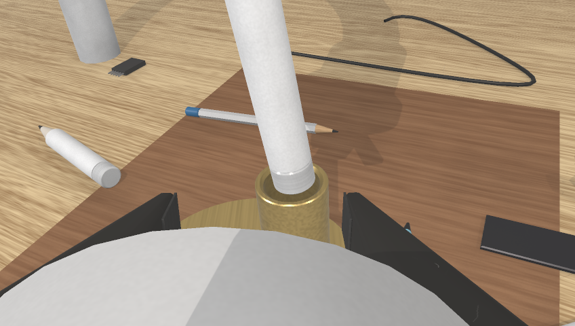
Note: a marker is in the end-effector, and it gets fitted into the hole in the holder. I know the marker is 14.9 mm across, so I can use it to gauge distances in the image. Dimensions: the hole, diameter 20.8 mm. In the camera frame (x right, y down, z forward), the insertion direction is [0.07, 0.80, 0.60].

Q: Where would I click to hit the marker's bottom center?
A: [294, 182]
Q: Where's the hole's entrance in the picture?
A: [291, 180]
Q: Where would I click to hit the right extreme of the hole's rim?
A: [319, 178]
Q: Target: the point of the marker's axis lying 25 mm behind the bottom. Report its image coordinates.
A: [281, 123]
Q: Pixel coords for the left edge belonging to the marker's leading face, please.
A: [277, 185]
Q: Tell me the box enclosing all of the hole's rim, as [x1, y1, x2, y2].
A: [263, 163, 319, 199]
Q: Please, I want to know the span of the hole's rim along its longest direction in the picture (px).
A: 57
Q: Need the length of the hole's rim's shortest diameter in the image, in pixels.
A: 36
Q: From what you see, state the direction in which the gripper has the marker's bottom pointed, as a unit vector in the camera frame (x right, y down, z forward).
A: [0.18, 0.78, 0.59]
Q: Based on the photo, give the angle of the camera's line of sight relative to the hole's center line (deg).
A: 51
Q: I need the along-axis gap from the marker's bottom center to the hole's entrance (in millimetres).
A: 2
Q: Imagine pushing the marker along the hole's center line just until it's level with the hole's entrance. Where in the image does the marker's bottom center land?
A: [295, 186]
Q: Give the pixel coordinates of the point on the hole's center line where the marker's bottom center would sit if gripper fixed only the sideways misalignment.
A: [291, 176]
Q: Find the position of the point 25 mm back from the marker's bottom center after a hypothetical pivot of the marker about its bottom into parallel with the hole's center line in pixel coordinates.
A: [290, 122]
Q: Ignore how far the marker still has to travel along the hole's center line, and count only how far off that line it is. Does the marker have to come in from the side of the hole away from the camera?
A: No
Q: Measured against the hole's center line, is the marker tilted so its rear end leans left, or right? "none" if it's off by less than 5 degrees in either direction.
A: Left
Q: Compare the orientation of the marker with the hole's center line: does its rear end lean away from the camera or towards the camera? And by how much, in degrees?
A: 0 degrees
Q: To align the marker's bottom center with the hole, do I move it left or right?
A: Left
